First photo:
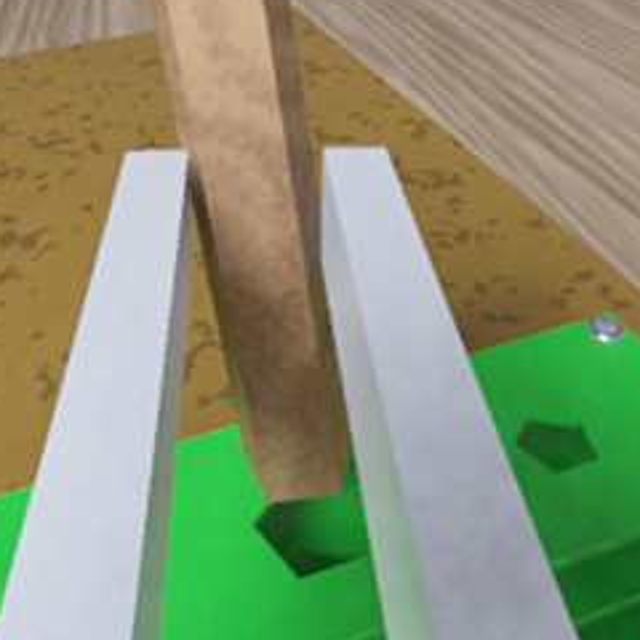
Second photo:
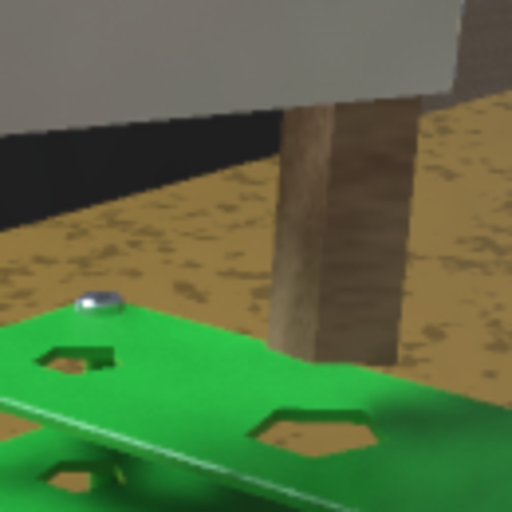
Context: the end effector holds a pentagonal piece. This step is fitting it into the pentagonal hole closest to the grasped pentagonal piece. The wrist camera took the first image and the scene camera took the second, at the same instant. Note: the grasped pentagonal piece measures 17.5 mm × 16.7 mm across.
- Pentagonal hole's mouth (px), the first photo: x=315, y=521
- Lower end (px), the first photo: x=300, y=461
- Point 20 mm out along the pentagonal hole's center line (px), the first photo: x=310, y=427
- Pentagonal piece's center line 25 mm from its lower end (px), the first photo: x=275, y=322
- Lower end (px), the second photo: x=338, y=353
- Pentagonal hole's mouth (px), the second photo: x=317, y=430
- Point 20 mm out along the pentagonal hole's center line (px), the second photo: x=322, y=274
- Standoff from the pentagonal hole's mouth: 8.9 mm
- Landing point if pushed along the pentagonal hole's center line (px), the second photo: x=336, y=420
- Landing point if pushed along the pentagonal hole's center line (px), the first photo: x=302, y=500
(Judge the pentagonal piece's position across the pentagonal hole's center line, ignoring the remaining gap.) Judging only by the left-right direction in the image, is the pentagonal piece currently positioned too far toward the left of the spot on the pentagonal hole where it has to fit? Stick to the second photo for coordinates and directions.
No
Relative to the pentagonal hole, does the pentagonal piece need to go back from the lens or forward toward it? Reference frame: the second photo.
Forward toward the lens, 3.6 mm.
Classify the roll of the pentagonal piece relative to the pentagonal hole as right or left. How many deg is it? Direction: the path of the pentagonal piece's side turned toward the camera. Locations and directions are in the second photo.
17° left
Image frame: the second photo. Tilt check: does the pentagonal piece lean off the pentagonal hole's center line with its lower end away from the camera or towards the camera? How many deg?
8° towards
